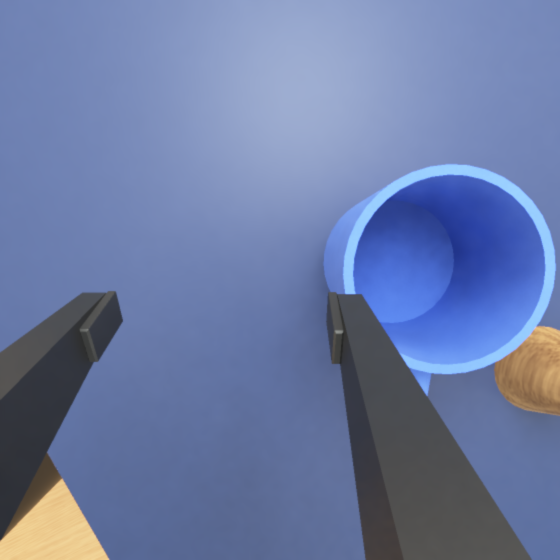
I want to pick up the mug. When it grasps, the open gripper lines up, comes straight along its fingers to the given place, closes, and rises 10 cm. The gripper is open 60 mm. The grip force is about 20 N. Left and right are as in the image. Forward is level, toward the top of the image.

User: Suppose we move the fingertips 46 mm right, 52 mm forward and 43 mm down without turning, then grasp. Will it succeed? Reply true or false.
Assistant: false
